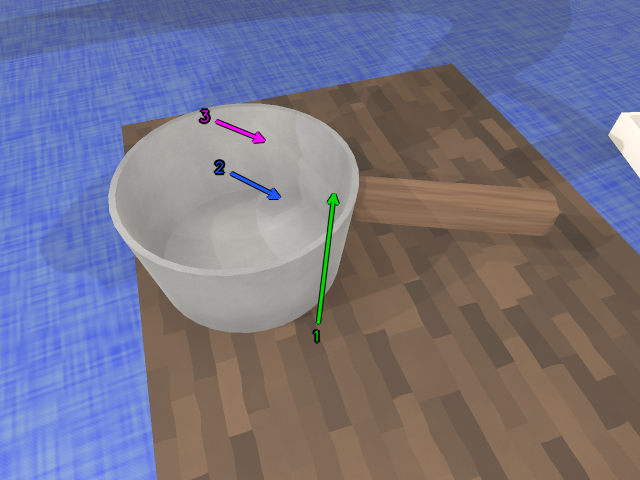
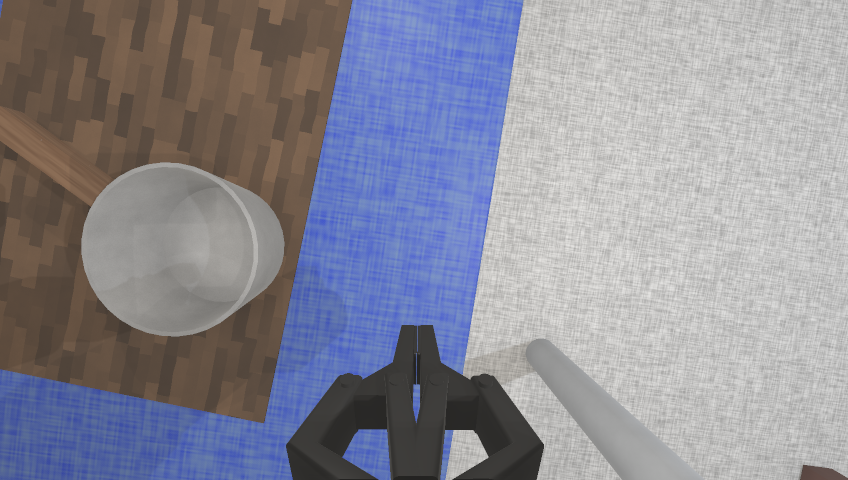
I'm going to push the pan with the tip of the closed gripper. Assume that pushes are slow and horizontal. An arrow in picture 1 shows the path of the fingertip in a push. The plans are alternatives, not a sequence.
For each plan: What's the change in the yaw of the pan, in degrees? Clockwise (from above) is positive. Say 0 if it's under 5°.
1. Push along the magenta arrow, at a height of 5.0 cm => 15
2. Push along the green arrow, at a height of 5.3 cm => -32
